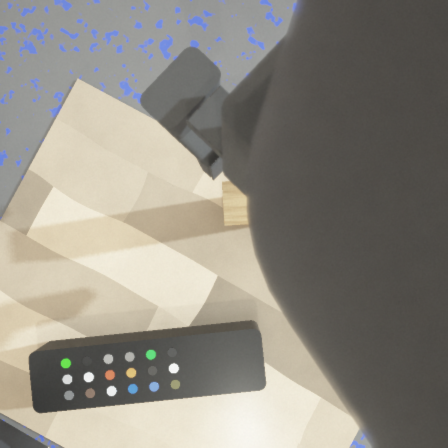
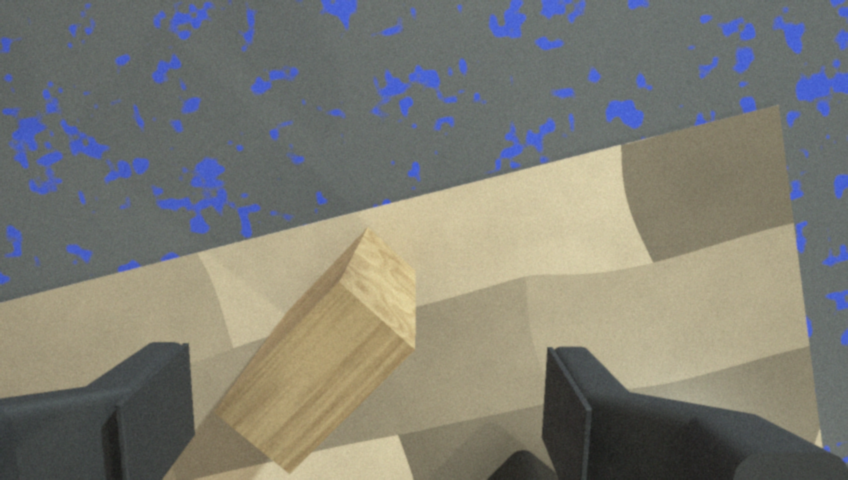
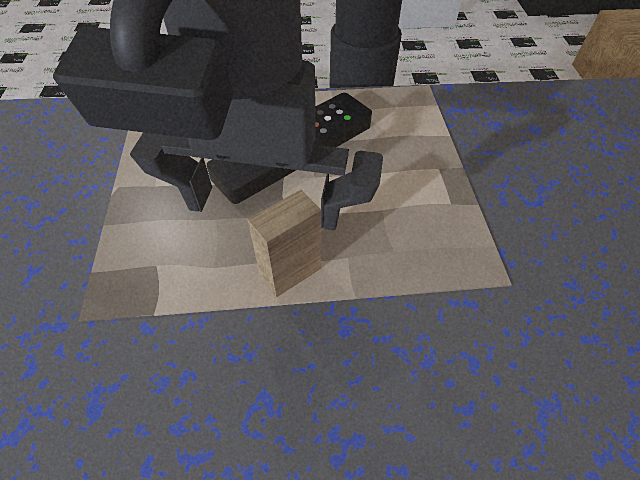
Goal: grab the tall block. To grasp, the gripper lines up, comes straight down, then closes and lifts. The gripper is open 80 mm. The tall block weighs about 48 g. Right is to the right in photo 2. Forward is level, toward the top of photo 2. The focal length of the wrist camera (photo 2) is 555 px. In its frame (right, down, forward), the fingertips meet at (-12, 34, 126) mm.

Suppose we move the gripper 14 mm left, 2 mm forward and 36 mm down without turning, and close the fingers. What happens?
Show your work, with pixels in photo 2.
Open fingertips: (194, 328) and (470, 331)
Their height above the table: 44 mm
Way in: clear.
The fingers overlap it by 31 mm from their tips.
Width at the pads: 47 mm
Once gripped, the pads press on it head-on.
Weight: about 48 g
Center of mass: (336, 326), 2 mm horizontally from the middle of where it's gripped
The pads can hold that.
Answer: It's held firmly, and lifts cleanly.
